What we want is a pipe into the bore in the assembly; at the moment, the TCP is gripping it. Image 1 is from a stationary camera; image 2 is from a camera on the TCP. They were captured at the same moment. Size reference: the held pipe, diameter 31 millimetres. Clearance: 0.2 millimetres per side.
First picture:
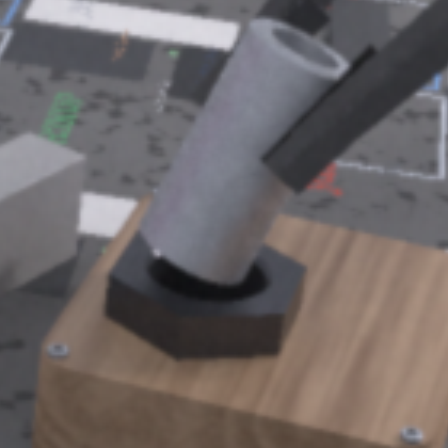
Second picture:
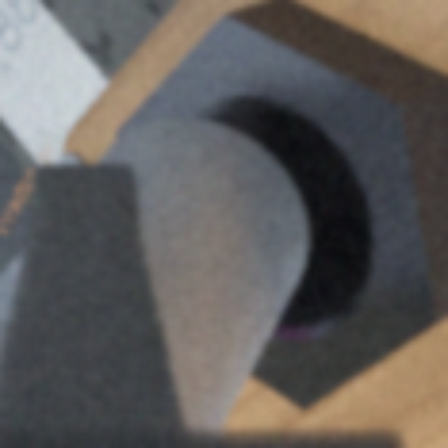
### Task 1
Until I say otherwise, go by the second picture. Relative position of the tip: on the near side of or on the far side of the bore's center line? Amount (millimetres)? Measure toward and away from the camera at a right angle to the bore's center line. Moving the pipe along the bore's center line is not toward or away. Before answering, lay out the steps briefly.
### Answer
The second picture: tip at [194, 226], bore at [265, 221]
The first picture: tip at [191, 250], bore at [209, 269]
Let g be the gap along the axis, d the offset away from the second picture's camera, and s the offset downward in the second picture
s ≈ -3.7 mm
In the second picture it looks 8.6 mm out along the axis: 0.67 g + 0.74 d + 0.01 s = 8.6
In the first picture it looks 4.5 mm out along the axis: 0.88 g - 0.44 d - 0.18 s = 4.5
Solving: g = 7.0 mm, d = 5.3 mm
Final answer: Far side, 5.3 mm

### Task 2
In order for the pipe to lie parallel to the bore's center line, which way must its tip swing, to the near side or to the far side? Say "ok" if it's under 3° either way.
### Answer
Near side

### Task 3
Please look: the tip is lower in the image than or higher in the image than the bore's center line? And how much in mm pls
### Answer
Higher, 3.7 mm

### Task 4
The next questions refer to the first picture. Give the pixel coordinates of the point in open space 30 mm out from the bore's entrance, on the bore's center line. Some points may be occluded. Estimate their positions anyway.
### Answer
[222, 169]

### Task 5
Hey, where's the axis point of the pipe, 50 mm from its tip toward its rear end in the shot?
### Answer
[281, 90]

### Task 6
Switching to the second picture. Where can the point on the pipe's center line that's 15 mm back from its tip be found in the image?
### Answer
[158, 280]

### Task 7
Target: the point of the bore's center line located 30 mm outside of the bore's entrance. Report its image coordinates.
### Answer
[115, 297]

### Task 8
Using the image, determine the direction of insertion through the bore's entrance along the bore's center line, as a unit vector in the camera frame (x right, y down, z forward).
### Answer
[0.68, -0.38, 0.63]

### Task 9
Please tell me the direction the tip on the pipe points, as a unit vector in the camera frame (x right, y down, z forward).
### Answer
[0.36, -0.54, 0.76]

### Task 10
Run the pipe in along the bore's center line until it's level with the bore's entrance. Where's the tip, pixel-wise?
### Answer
[227, 210]

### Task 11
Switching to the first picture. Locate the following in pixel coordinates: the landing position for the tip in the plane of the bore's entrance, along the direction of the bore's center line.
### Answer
[188, 273]

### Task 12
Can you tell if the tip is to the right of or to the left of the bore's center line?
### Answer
Left

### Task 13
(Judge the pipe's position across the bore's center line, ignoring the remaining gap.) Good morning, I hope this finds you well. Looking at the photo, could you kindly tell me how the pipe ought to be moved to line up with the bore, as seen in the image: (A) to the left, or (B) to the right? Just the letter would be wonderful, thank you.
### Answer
B
